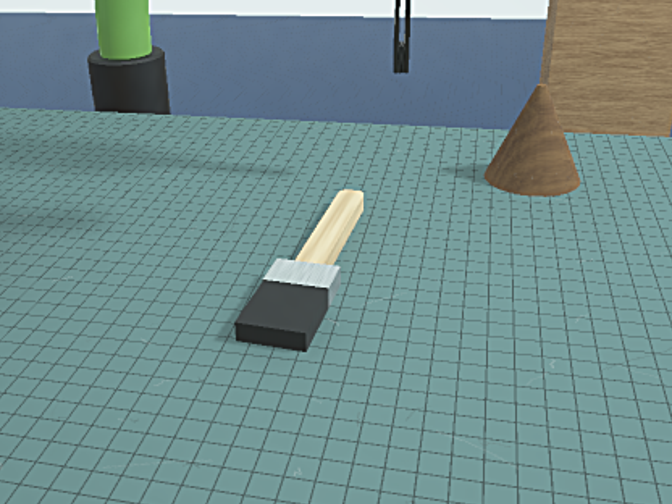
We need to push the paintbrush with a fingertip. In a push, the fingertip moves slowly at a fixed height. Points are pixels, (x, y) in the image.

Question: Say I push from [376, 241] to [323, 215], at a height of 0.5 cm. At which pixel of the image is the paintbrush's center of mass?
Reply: [310, 268]

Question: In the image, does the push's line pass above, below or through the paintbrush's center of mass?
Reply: Above it

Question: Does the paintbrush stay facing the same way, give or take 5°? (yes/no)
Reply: no
